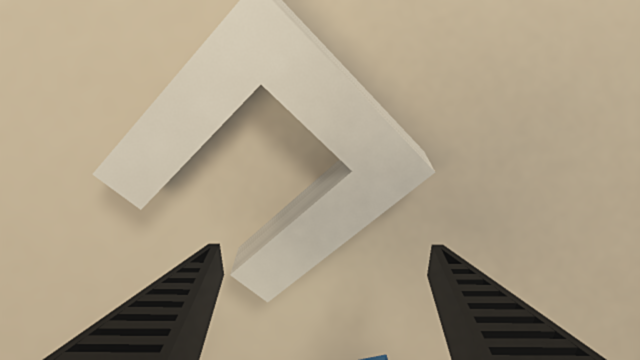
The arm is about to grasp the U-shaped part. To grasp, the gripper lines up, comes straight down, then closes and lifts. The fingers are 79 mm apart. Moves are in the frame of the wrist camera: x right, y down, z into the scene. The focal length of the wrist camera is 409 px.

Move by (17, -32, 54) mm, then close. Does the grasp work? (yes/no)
yes

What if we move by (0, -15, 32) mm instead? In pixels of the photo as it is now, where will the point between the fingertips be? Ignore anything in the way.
(324, 214)

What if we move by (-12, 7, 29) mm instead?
(298, 261)

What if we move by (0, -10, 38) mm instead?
(324, 224)

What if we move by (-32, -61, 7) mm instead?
(245, 103)

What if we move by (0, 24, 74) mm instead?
(323, 276)

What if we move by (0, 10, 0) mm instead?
(325, 287)
